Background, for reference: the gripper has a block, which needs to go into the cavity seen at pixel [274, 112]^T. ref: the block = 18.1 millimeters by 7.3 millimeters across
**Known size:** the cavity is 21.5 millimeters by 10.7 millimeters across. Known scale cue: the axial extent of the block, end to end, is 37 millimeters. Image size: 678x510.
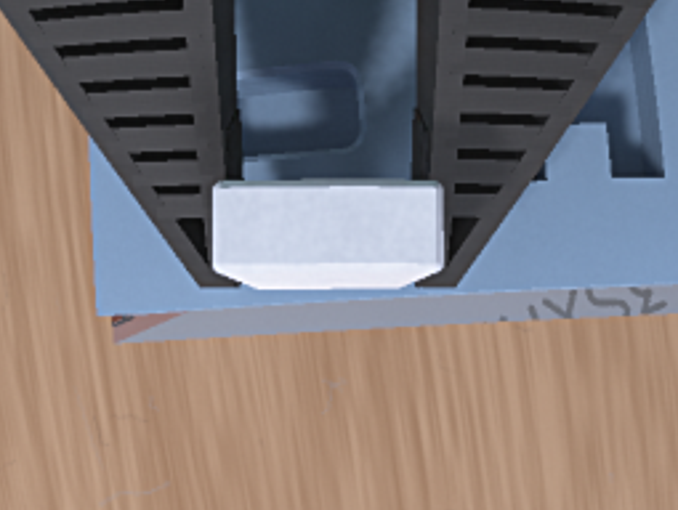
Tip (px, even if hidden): (327, 259)
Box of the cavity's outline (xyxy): [192, 65, 360, 161]
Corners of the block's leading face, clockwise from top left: (258, 235), (396, 234), (397, 283), (259, 284)
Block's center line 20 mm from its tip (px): (327, 244)
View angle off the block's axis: 4°
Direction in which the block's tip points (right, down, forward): [0.02, -0.06, 1.00]
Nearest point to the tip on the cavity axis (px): (270, 108)
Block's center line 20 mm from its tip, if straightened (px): (301, 246)
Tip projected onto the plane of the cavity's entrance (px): (330, 260)
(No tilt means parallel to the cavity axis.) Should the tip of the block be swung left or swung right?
It should be swung right.
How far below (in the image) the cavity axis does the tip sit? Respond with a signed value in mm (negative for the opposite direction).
19
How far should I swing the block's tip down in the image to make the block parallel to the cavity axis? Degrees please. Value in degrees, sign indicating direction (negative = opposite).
-1
